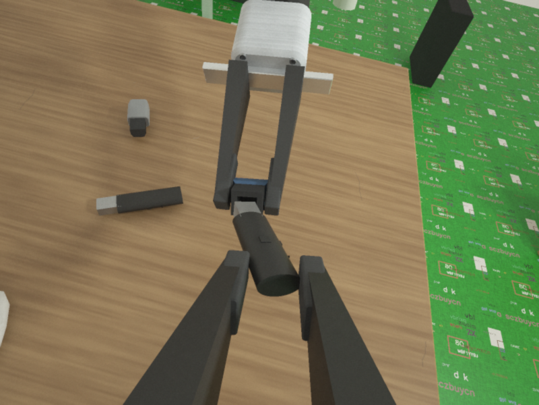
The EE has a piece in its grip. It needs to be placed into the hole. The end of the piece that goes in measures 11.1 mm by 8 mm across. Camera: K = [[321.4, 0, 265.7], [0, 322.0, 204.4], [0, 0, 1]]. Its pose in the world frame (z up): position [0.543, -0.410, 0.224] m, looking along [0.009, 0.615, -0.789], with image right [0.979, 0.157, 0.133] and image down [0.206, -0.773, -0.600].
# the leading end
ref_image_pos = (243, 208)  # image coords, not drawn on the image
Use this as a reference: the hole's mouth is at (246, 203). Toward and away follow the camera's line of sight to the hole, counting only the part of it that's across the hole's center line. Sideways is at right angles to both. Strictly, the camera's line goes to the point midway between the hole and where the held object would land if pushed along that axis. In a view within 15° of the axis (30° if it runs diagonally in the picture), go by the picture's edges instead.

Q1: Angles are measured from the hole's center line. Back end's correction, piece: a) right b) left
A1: b
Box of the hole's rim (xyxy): [236, 196, 257, 211]
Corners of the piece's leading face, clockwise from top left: (234, 201), (254, 201), (252, 214), (233, 214)
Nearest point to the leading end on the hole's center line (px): (244, 210)
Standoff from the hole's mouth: 12.6 mm
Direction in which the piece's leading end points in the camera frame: [-0.26, -0.43, 0.86]
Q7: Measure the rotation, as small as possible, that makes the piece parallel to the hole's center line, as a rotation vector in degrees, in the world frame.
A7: [-5, -11, -16]
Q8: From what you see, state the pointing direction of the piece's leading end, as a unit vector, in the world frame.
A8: [-0.34, 0.82, -0.46]
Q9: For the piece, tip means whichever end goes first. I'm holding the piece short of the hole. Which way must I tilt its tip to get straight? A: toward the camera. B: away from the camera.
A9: B
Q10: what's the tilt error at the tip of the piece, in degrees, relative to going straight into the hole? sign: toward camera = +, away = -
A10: +2°
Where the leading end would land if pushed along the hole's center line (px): (246, 201)
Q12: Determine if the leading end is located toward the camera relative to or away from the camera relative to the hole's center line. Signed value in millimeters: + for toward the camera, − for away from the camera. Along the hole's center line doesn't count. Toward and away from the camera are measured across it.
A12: 1.4
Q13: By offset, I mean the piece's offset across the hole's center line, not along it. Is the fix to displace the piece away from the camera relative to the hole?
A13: Yes
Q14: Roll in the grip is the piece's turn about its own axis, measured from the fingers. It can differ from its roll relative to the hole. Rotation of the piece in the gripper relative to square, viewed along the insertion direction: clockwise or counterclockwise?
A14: Clockwise
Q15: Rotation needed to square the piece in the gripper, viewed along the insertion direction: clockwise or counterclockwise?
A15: Counterclockwise
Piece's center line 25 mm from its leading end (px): (254, 231)
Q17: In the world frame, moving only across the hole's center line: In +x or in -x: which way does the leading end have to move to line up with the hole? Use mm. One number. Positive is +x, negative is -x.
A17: 0.5
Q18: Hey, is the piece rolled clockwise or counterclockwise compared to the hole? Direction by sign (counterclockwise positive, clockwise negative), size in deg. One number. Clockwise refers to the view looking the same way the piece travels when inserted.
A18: -4
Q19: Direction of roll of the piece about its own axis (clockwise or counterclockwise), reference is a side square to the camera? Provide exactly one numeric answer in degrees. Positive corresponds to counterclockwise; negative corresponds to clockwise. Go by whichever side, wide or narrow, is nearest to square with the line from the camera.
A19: -28
